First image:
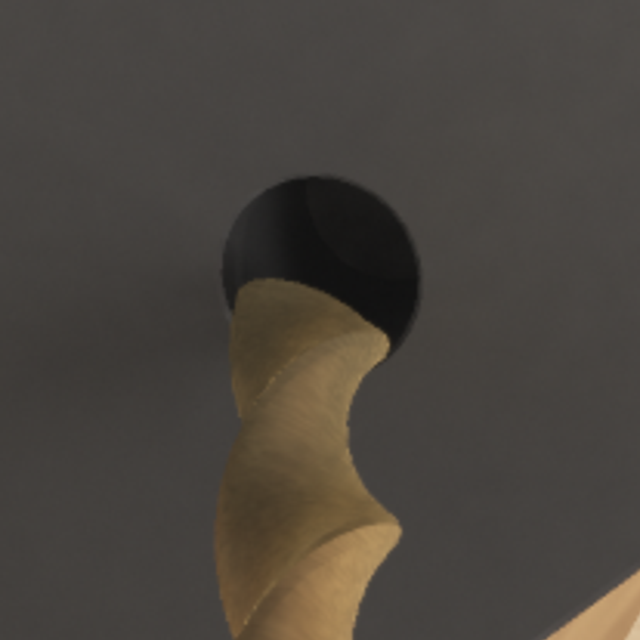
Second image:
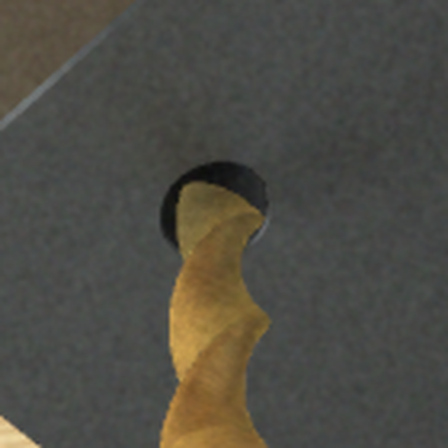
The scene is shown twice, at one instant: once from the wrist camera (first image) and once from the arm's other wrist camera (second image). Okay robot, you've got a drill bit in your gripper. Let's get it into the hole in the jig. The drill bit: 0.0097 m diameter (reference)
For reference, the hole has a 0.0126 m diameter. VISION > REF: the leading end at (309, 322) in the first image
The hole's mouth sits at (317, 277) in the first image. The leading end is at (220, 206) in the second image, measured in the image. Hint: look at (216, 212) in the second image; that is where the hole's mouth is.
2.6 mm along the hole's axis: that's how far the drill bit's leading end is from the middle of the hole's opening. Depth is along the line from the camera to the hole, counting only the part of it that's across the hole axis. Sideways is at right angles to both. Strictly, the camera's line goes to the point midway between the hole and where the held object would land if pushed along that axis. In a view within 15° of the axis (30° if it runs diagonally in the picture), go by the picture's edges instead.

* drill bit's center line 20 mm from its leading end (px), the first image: (308, 465)
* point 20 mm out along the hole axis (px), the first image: (238, 367)
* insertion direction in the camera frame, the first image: [0.23, -0.08, 0.97]
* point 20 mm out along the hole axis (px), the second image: (258, 308)
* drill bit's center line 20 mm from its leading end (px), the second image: (220, 285)
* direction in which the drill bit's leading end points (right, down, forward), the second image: [0.01, -0.20, 0.98]
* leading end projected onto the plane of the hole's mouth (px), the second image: (215, 195)
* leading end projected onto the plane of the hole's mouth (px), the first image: (318, 312)
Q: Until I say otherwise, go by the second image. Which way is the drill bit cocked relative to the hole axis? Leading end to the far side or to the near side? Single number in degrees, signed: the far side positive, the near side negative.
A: 11
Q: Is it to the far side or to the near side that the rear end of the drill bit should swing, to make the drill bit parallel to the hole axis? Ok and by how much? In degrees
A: 11 degrees to the far side
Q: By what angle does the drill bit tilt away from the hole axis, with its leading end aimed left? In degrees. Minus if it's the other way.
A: -9
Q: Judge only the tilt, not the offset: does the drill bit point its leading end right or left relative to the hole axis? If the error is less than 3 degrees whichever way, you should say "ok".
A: right
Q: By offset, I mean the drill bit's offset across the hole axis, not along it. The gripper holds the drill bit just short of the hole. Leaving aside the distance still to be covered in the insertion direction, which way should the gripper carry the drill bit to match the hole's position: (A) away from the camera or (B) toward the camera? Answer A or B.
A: A
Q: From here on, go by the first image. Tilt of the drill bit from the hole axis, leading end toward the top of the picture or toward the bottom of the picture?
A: up
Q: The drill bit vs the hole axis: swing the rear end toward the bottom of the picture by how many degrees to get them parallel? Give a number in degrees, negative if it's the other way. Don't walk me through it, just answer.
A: -7
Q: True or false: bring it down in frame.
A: False
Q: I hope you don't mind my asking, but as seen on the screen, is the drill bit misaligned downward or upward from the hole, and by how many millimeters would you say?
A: Downward, 2.2 mm
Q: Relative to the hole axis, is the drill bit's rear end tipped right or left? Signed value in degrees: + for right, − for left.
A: 13
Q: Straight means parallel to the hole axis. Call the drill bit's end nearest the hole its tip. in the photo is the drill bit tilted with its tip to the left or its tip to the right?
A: left
